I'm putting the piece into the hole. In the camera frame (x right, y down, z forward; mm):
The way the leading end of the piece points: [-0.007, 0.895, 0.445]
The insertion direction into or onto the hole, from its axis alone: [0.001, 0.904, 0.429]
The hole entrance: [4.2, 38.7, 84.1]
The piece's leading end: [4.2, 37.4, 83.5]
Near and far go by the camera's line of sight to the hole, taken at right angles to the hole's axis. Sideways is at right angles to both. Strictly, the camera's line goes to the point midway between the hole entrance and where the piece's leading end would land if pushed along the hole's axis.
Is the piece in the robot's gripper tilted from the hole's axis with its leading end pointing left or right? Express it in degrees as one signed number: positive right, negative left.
-1
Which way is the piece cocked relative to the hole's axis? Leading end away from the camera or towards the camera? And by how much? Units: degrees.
1° away
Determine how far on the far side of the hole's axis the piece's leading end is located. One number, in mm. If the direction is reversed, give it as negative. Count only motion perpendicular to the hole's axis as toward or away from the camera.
0
